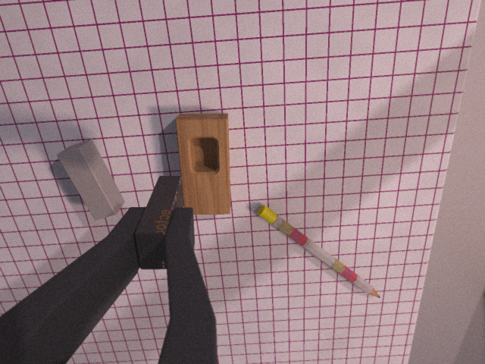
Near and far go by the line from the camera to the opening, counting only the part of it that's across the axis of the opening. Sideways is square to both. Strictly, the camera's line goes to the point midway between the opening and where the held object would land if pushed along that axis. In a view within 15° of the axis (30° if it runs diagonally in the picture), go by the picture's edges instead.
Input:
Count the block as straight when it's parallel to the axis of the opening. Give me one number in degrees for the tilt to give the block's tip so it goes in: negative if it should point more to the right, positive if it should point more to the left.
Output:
-3°
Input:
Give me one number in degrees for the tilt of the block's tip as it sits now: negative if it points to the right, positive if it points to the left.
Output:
+3°
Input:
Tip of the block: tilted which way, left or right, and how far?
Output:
3° to the left
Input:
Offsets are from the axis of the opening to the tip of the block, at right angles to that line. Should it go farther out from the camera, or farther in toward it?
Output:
Farther in toward the camera, 12.2 mm.
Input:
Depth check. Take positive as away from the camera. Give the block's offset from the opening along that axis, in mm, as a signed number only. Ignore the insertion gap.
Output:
+12.2
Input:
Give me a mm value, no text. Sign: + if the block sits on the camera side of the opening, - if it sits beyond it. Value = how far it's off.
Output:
-12.2
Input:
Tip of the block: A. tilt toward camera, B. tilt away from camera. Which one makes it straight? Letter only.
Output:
B
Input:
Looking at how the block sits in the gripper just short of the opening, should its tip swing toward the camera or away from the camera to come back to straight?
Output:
Its tip should swing 2° away from the camera.
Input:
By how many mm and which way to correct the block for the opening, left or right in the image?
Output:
10.5 mm right
